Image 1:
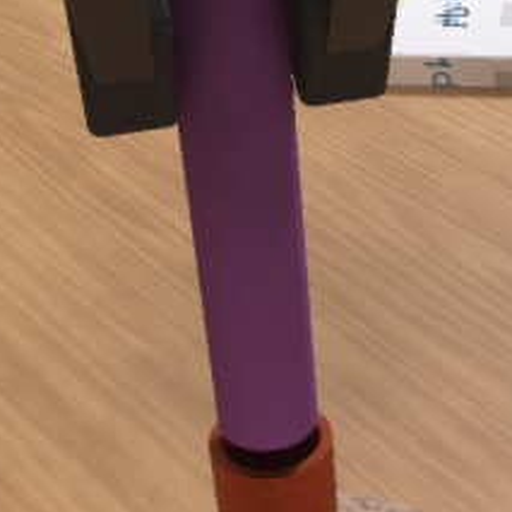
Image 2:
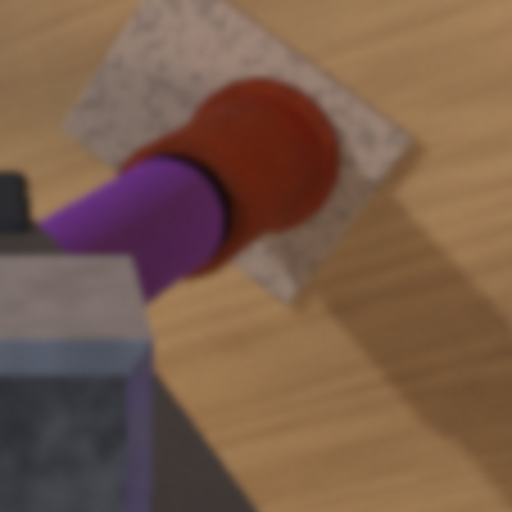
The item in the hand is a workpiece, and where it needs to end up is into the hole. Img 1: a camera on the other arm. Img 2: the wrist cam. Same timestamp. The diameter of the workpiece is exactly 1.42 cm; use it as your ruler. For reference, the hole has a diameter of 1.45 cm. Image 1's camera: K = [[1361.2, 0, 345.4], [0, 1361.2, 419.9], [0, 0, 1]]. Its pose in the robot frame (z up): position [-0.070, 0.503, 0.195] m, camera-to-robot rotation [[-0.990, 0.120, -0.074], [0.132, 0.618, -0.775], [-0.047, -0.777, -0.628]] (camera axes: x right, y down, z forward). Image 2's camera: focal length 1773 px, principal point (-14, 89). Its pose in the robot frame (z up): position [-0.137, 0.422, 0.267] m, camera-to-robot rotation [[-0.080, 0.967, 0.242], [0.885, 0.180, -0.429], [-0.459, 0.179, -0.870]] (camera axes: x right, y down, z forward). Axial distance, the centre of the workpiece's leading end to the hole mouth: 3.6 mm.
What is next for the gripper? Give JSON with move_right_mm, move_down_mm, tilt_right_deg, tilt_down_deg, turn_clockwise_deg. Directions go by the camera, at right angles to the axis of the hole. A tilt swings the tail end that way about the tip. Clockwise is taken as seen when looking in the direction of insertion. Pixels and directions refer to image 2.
{"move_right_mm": 0.0, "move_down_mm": 0.0, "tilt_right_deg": 0, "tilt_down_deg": 0, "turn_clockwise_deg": 0}
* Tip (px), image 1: (268, 417)
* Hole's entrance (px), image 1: (270, 437)
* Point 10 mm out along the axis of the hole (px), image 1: (264, 382)
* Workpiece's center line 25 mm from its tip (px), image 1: (252, 267)
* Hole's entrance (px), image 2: (177, 209)
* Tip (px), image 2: (166, 217)
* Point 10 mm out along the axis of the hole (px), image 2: (146, 230)
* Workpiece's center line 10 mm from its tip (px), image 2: (134, 238)
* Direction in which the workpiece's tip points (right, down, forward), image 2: [0.46, -0.18, 0.87]
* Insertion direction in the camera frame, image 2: [0.46, -0.18, 0.87]
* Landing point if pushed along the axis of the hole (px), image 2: (177, 209)
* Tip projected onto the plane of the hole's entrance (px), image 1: (270, 437)
